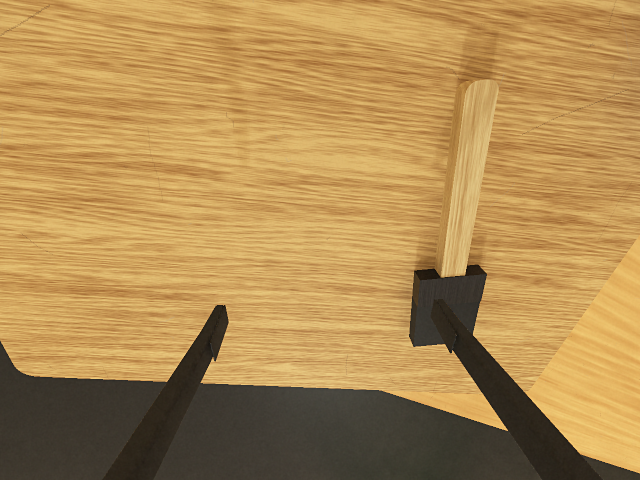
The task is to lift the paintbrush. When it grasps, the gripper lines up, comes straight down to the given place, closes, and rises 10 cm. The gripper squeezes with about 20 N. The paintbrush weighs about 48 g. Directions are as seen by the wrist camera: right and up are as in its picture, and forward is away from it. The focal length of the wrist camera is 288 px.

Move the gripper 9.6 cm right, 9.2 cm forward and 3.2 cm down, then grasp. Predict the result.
It's held firmly, and lifts cleanly.

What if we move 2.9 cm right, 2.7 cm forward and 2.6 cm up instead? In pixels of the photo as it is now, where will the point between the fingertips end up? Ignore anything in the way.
(376, 258)

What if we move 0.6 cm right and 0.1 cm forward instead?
(341, 310)
